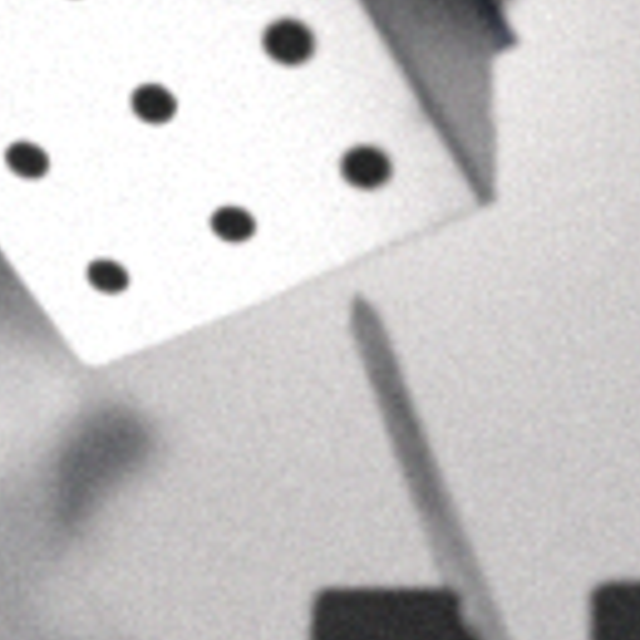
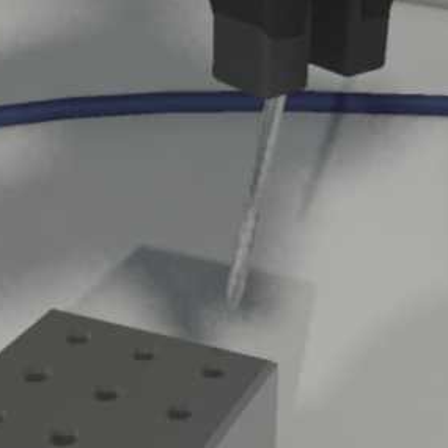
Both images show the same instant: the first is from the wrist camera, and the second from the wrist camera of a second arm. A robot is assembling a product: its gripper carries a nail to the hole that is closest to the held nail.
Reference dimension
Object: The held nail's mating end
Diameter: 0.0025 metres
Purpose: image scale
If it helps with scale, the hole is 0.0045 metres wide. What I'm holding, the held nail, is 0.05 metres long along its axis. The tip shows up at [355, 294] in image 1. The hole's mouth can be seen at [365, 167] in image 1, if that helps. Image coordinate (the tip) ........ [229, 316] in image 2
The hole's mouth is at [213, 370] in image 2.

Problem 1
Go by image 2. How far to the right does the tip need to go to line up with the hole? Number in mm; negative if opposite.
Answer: -2
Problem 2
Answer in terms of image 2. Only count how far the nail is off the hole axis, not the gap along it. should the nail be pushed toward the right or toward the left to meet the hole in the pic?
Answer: toward the left
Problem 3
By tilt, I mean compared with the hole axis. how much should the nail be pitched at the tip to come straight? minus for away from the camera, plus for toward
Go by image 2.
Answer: -9.5°
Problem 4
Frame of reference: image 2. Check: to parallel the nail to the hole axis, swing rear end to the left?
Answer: yes
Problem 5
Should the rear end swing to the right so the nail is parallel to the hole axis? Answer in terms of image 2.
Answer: no
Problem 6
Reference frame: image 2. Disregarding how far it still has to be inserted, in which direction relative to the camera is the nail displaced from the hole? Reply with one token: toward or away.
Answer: toward
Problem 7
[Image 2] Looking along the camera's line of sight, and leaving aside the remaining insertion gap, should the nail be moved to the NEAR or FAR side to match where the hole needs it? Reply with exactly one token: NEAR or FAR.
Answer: FAR
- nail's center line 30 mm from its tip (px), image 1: [459, 569]
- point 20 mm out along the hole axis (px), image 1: [348, 316]
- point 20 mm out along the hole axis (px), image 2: [212, 253]
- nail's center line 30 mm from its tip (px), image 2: [272, 111]
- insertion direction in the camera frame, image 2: [-0.04, 0.83, 0.56]
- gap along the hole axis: 11 mm
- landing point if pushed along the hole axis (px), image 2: [228, 381]
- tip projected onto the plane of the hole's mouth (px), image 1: [364, 212]
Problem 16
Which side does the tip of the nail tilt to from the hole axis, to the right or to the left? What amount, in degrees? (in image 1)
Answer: left, 14.5°
